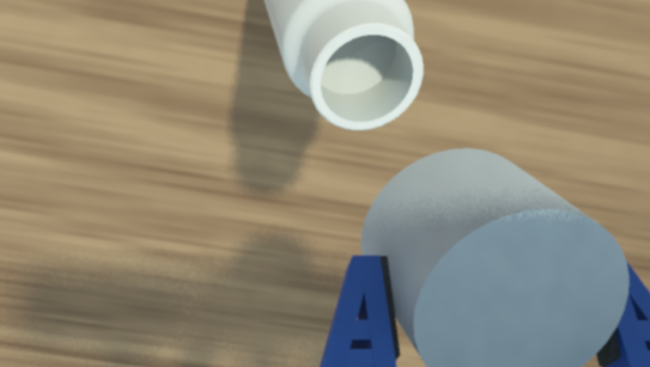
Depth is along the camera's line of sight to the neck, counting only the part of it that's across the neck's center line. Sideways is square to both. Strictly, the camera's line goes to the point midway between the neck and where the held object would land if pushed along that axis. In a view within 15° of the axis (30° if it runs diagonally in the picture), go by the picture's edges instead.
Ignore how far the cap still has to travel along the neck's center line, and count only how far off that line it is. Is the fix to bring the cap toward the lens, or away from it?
Toward the lens, 10.9 mm.
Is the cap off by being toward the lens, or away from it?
Away from the lens, 10.9 mm.
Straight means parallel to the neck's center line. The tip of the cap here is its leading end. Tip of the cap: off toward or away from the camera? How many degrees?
Away, 5°
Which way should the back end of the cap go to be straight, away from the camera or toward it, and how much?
Away from the camera, 5 degrees.
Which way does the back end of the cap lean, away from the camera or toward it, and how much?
Toward the camera, 5 degrees.
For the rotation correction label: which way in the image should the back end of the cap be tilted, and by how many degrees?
Left, 8°
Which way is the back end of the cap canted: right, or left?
It's canted right.
